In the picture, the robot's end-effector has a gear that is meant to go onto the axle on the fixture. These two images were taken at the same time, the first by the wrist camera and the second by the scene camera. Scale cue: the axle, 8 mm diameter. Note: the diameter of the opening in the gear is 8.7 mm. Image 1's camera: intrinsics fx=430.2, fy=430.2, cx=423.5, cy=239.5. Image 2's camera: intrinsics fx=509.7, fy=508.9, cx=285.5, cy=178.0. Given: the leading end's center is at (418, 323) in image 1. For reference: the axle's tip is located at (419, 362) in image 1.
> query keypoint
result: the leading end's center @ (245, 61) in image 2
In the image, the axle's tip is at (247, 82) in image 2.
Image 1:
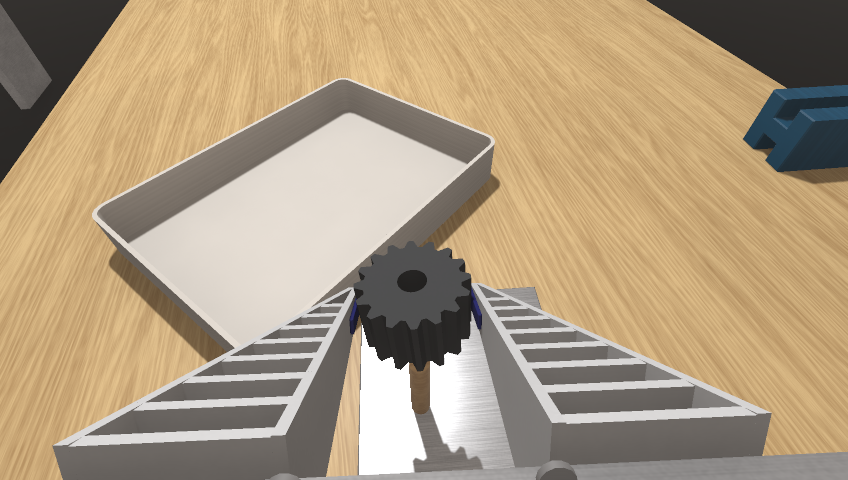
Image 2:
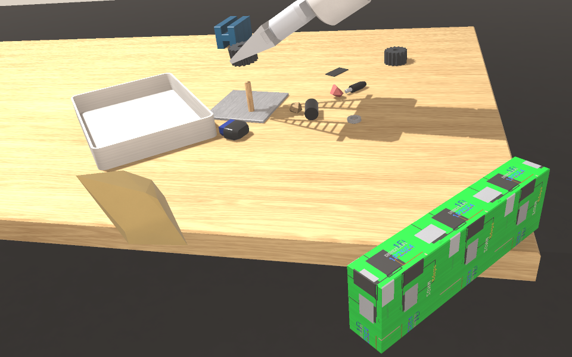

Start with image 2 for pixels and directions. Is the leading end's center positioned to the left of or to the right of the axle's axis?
right
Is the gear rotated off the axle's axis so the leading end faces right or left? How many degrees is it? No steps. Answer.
right, 6.2°
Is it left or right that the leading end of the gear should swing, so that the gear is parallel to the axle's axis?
left
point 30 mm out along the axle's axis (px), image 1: (417, 318)
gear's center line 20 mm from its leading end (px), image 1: (412, 281)
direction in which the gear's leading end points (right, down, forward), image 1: [0.08, 0.74, 0.67]
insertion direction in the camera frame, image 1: [0.01, 0.68, 0.73]
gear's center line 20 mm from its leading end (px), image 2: (241, 46)
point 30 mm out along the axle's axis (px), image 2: (244, 59)
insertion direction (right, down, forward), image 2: [0.09, 0.85, 0.52]
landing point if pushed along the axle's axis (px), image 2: (248, 82)
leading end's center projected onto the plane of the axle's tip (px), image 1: (419, 364)
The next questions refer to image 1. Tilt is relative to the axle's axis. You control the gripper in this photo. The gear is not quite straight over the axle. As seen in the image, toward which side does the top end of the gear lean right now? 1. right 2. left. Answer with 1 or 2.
2
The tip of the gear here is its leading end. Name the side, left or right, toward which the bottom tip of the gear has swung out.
right
